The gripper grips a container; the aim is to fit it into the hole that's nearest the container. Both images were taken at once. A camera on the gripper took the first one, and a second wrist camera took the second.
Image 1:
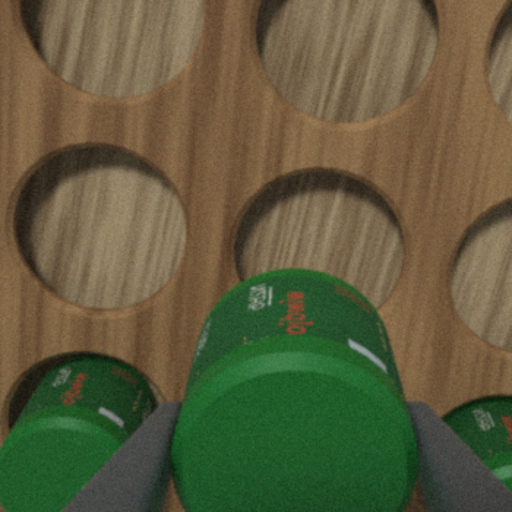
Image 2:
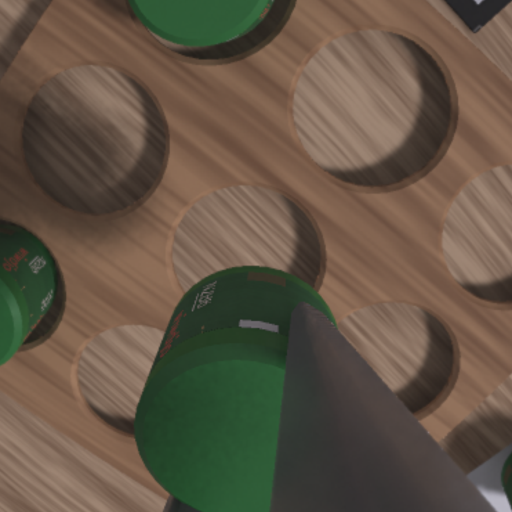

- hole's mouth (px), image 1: (319, 256)
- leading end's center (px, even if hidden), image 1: (293, 355)
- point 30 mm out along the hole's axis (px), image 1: (323, 298)
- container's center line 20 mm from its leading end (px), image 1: (294, 407)
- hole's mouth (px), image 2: (245, 260)
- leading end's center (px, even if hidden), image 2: (253, 342)
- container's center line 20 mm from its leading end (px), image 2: (247, 389)
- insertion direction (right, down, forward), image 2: [0.02, -0.42, 0.91]
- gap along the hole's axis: 65 mm
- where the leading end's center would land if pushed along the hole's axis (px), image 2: (265, 246)
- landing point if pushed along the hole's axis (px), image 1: (292, 247)

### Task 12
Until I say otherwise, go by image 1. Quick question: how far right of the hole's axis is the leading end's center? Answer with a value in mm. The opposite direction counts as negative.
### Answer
-7

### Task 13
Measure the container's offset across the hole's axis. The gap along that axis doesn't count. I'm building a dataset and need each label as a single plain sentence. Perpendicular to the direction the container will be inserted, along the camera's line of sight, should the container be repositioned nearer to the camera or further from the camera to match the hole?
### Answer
It should be repositioned further from the camera.

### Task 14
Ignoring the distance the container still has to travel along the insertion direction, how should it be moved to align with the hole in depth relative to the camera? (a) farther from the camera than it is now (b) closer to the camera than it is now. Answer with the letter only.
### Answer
a

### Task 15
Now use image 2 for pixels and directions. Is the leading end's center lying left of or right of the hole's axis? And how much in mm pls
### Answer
6 mm right

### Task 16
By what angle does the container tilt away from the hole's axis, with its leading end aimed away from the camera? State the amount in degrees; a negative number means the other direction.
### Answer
0

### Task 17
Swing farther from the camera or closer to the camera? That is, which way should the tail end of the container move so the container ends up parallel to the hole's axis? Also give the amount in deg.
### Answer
0 deg
